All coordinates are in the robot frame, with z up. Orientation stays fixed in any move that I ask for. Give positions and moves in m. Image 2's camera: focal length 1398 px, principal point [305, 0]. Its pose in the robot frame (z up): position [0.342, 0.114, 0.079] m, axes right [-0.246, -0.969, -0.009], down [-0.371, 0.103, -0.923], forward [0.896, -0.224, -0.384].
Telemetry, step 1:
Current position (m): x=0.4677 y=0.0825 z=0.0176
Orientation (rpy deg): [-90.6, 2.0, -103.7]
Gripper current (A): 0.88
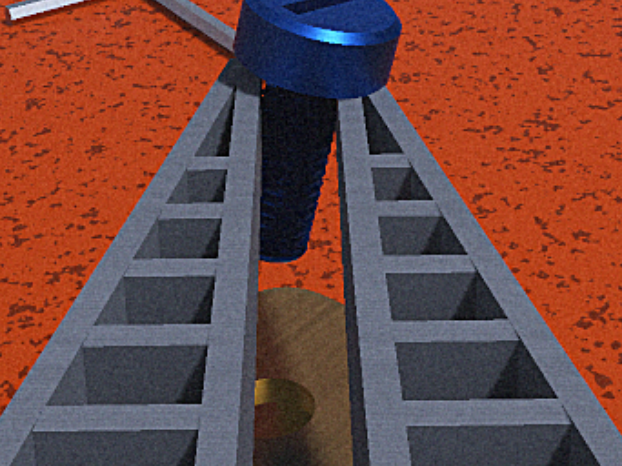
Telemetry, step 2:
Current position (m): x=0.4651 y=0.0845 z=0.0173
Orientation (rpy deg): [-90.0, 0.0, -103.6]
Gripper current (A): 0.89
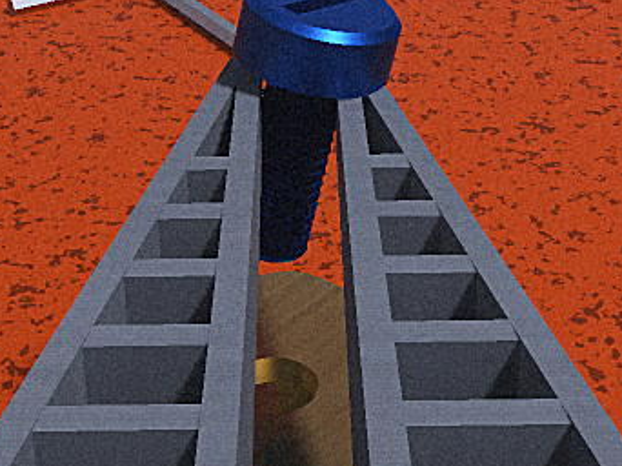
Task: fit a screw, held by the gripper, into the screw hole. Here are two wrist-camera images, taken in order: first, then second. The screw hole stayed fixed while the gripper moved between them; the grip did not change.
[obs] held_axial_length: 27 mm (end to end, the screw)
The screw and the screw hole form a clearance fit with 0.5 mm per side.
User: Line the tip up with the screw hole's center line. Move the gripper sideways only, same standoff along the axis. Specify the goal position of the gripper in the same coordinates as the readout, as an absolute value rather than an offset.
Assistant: x=0.4591 y=0.0855 z=0.0173

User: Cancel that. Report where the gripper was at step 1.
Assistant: x=0.4677 y=0.0825 z=0.0176

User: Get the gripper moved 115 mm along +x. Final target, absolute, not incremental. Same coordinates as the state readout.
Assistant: x=0.5801 y=0.0845 z=0.0173
